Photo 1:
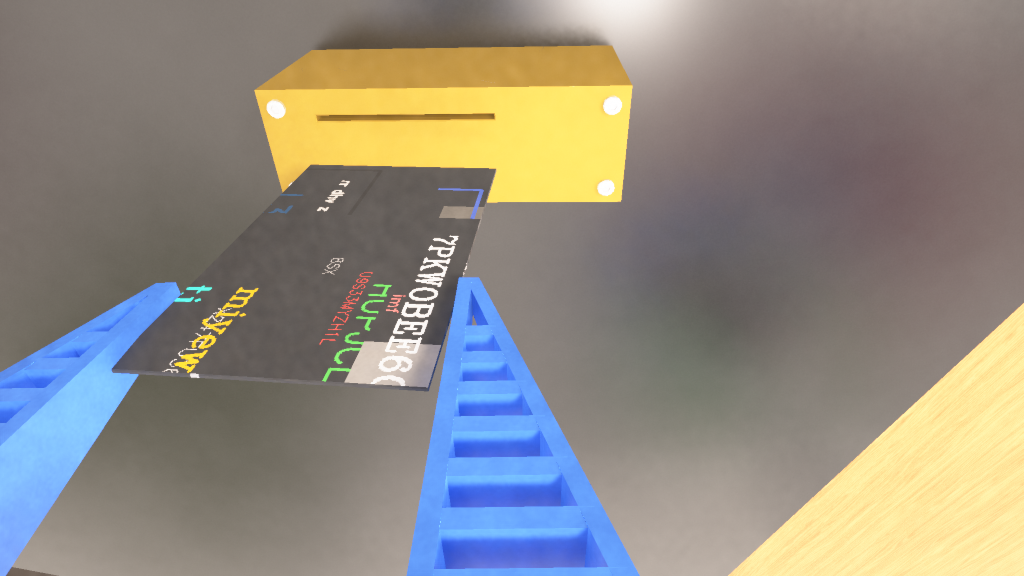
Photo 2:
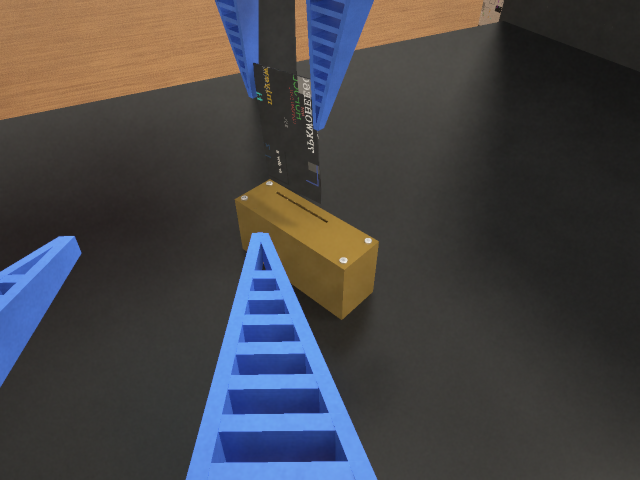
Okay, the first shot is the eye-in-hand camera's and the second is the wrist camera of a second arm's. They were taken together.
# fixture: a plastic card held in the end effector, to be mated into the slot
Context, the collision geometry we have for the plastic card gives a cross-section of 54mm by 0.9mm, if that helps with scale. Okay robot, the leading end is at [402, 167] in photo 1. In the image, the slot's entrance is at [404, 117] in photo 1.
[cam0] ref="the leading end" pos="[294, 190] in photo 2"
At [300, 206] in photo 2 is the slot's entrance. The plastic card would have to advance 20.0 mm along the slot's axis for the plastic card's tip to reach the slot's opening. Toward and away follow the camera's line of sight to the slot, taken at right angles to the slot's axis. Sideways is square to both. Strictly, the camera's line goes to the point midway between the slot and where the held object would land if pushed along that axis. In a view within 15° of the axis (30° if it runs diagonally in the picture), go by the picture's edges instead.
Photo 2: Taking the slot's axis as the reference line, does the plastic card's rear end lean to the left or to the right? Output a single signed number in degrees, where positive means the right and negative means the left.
-3

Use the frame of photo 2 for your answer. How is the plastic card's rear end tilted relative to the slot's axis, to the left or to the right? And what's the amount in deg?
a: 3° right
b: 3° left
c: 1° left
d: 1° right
b

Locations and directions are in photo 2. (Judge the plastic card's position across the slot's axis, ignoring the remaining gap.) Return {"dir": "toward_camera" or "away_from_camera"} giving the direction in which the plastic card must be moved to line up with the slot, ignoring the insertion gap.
{"dir": "away_from_camera"}
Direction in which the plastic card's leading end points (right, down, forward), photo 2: [0.06, 0.77, 0.64]

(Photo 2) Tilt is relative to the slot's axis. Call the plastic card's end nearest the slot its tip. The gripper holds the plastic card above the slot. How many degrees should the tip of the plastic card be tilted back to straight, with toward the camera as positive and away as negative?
-3°

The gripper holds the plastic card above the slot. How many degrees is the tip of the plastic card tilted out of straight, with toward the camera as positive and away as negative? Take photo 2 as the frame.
+3°
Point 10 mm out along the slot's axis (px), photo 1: [398, 128]
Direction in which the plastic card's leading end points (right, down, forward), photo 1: [0.10, -0.57, 0.81]

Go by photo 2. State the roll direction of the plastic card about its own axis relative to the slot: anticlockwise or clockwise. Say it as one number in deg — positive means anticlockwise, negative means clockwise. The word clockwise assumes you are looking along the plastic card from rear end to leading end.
0
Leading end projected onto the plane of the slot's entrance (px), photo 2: [295, 212]
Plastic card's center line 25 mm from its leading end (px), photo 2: [291, 160]
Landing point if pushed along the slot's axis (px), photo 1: [414, 142]

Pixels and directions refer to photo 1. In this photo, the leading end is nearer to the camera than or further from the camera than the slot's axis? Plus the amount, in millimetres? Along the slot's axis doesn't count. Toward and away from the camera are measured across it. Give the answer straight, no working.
5 mm further

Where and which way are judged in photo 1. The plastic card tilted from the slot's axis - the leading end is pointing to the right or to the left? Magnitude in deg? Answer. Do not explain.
3° right

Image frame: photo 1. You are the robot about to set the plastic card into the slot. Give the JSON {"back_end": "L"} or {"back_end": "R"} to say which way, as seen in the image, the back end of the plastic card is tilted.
{"back_end": "L"}
